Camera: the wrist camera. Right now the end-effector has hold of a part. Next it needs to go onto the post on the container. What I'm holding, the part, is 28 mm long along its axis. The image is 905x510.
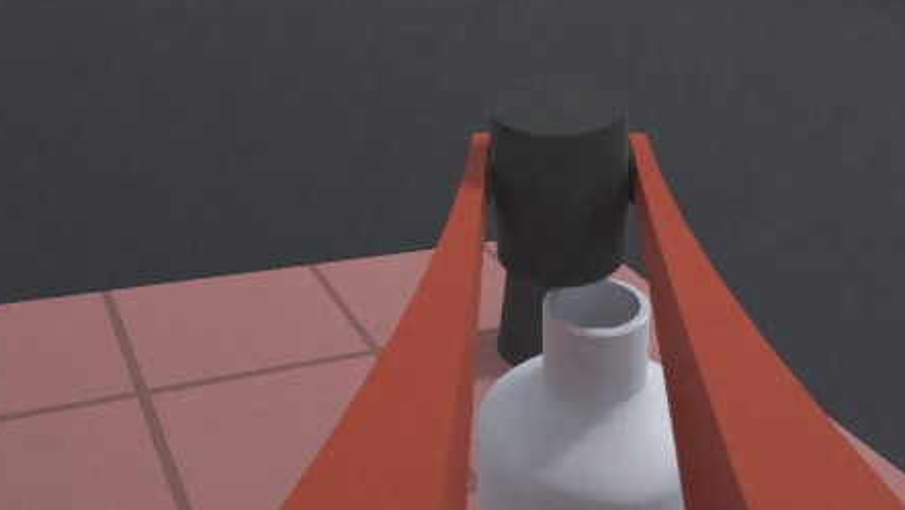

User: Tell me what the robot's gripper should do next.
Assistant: Tilt the part's rear end 4 degrees away from the viewer, pivoting on its leading end. Move the part 6 mm to the right and 12 mm toward the viewer. Then slide it straight on.

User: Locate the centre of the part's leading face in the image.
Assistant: (562, 249)

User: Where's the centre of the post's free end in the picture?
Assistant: (596, 303)

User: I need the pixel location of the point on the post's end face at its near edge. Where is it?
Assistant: (596, 334)

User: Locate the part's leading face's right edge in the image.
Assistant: (627, 250)

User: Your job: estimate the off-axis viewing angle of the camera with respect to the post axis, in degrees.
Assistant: 57 degrees

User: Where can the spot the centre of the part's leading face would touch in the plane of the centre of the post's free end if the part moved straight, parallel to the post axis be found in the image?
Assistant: (562, 264)

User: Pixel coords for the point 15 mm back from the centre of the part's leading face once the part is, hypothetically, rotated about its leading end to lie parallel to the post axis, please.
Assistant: (563, 170)

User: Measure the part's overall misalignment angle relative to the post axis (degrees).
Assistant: 5 degrees
